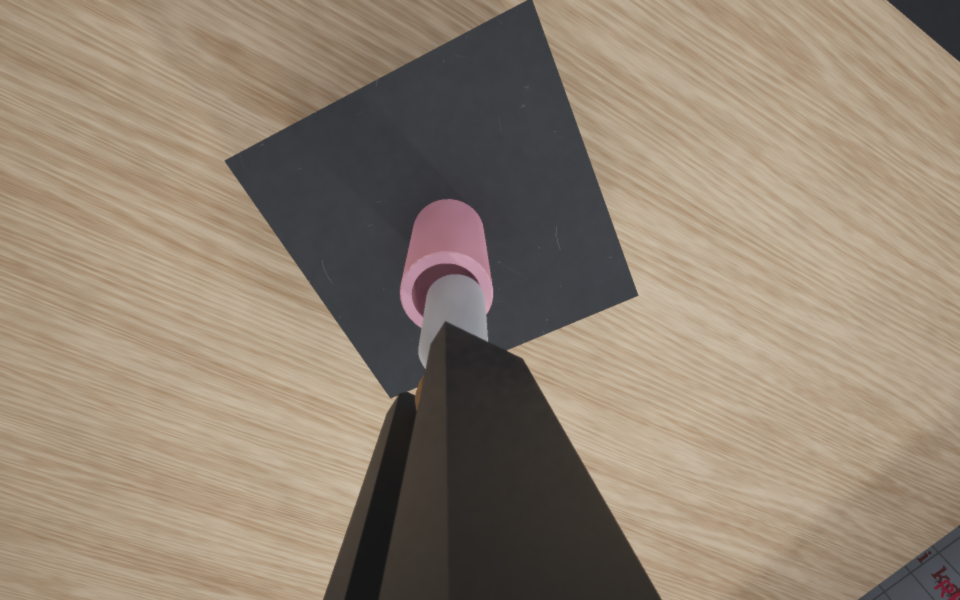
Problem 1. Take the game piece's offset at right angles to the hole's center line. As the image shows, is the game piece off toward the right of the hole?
Yes
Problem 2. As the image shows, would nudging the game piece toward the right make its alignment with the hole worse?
Yes
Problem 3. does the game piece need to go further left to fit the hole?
yes
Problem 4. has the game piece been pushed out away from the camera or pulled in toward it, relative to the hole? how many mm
pushed out away from the camera, 1.3 mm
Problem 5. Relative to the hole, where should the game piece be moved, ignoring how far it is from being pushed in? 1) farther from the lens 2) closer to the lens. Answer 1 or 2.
2
